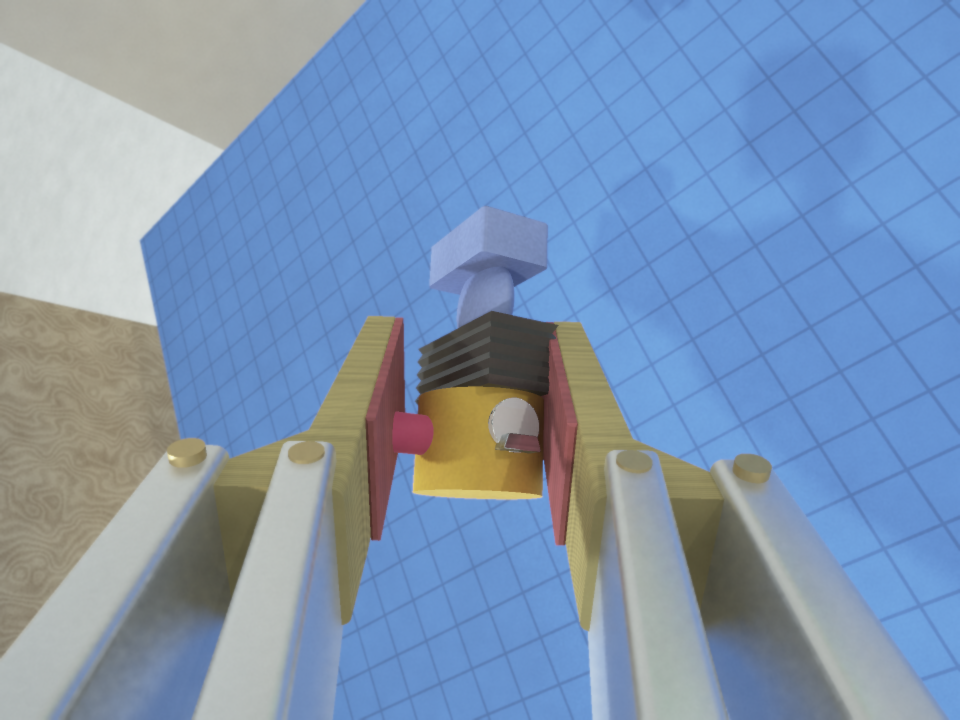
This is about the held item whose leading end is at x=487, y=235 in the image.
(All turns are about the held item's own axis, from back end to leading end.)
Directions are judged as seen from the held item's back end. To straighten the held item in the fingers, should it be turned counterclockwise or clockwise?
counterclockwise
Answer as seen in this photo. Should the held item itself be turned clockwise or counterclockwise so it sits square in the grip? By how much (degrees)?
28° counterclockwise
